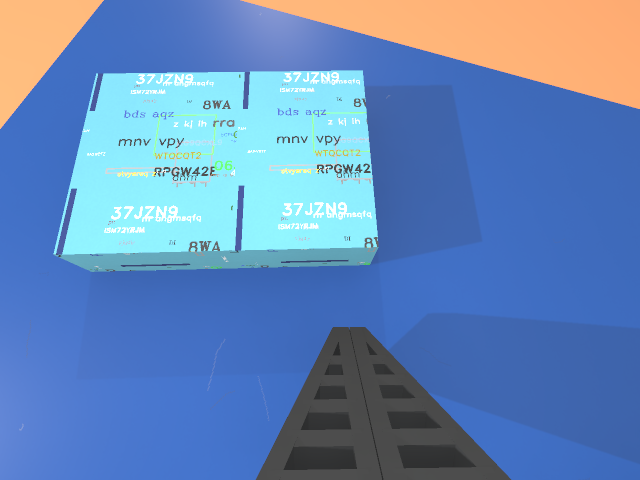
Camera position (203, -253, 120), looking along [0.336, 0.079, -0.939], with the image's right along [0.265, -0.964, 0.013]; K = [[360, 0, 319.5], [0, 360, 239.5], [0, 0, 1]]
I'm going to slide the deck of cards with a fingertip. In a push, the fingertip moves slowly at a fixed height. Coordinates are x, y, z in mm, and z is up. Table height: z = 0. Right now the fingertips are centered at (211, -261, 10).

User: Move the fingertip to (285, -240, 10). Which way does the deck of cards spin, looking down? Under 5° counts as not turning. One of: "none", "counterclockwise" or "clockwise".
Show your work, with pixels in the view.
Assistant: The push goes from (348, 353) to (343, 132).
In the view, it goes mostly up.
The center of mass is at (231, 168).
The push's line passes right of the center of mass.
Pushing up, right of the center of mass, turns it counterclockwise.
Answer: counterclockwise
